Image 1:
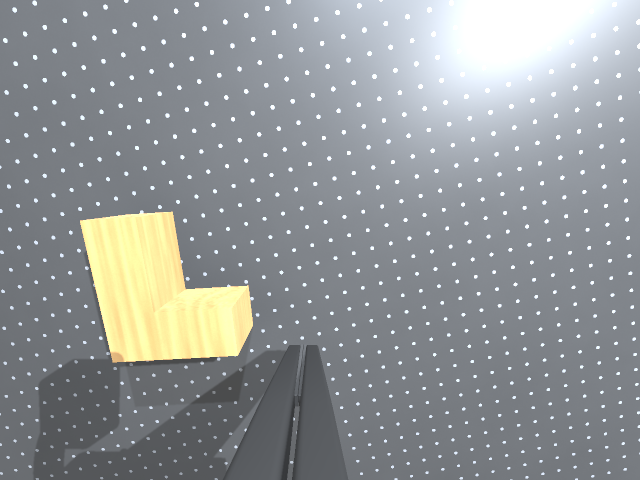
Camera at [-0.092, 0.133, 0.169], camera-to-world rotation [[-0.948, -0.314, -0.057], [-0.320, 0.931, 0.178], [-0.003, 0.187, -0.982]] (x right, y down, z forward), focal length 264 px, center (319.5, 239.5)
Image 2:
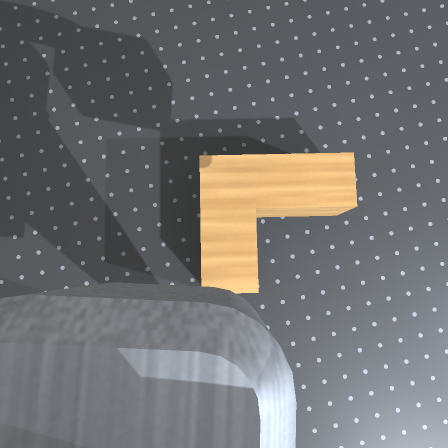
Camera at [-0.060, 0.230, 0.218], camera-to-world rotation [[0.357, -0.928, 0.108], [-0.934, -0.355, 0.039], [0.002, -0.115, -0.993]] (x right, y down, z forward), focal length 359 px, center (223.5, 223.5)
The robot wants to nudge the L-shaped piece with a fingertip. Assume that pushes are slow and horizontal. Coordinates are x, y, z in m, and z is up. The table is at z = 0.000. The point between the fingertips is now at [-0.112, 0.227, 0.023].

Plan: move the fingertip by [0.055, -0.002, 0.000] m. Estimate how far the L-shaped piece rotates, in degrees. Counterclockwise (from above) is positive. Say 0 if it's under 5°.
0

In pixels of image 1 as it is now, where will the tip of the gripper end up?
[216, 319]

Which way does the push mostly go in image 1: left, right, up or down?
left

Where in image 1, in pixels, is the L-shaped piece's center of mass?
[167, 295]
